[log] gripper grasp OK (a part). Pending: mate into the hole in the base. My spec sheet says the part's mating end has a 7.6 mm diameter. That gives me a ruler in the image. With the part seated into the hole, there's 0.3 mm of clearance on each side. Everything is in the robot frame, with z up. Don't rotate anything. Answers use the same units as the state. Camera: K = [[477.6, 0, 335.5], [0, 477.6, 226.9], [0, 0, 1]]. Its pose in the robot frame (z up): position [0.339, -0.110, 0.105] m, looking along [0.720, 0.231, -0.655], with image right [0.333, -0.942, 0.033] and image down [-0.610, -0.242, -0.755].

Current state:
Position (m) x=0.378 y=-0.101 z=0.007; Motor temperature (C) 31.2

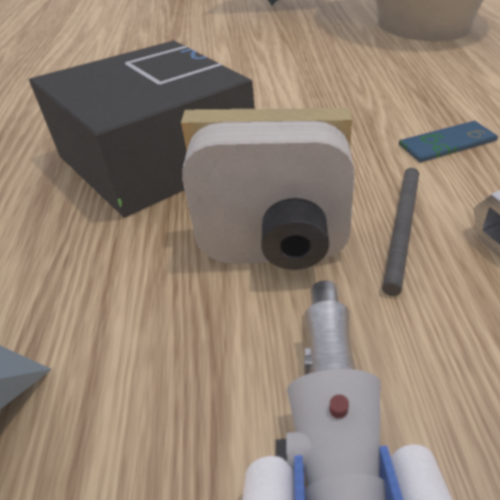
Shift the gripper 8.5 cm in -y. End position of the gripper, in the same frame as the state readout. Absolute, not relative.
x=0.378 y=-0.186 z=0.007

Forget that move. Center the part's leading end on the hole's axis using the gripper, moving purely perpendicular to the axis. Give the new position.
x=0.375 y=-0.095 z=0.013
